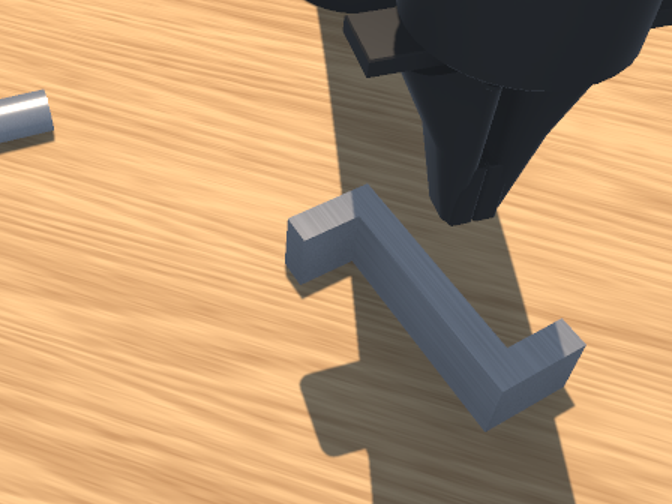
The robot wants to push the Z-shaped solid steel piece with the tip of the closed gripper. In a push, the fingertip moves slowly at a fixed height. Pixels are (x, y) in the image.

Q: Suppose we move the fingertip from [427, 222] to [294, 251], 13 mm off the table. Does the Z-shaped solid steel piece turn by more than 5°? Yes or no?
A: Yes
